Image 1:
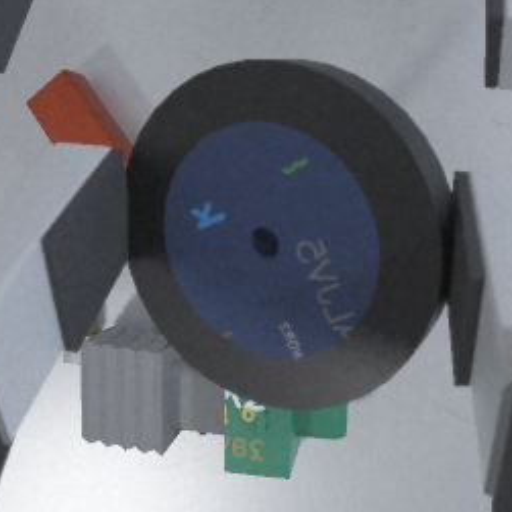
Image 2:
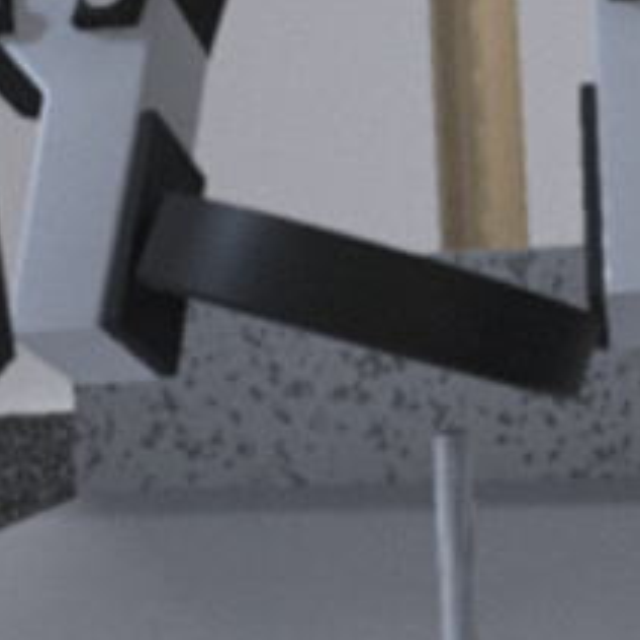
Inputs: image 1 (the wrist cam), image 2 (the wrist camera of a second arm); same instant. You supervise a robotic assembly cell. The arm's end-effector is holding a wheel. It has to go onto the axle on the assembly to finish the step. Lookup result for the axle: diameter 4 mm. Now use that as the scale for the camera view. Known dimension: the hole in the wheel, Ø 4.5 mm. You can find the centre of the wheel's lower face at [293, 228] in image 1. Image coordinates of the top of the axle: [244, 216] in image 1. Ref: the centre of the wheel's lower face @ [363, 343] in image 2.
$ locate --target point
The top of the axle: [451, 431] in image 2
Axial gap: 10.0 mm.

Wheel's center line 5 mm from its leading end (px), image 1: [278, 236]
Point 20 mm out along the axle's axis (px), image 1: [217, 225]
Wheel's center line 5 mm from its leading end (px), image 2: [378, 298]
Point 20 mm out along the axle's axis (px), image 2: [443, 245]
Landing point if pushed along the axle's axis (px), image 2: [367, 437]
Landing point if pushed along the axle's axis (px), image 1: [301, 223]
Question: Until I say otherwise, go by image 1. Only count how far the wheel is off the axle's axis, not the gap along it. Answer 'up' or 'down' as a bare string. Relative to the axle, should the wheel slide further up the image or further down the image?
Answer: up
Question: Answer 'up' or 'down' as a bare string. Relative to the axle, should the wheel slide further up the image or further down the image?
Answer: up
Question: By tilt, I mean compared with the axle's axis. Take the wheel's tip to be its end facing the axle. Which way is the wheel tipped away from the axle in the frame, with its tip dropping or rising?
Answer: rising
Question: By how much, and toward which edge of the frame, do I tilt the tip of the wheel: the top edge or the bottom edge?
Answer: 9° toward the bottom edge
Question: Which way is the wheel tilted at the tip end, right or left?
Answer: Right
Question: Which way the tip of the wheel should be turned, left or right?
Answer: It should be turned to the left.
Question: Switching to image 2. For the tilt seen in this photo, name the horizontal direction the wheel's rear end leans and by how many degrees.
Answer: Right, 20°
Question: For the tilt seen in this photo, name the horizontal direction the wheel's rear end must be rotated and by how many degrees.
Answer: Left, 20°
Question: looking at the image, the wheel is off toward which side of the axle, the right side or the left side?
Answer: the left side
